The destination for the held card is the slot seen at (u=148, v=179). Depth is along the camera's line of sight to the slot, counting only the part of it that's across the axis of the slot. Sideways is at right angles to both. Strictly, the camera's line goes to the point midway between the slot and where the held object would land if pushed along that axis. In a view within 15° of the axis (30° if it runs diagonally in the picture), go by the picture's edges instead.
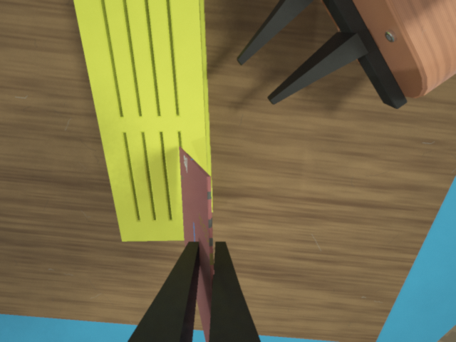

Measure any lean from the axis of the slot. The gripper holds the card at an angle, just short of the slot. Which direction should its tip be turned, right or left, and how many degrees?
Right, 7 degrees
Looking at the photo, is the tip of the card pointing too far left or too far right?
It's pointing too far left.
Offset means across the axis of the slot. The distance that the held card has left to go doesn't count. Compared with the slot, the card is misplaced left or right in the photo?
Right
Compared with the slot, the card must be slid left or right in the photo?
Left
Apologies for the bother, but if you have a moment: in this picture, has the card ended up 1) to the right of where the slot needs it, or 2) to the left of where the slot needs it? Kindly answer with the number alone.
1
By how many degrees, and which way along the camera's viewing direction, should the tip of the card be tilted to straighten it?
16° toward the camera
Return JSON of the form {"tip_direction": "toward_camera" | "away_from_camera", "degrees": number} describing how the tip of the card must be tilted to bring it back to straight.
{"tip_direction": "toward_camera", "degrees": 16}
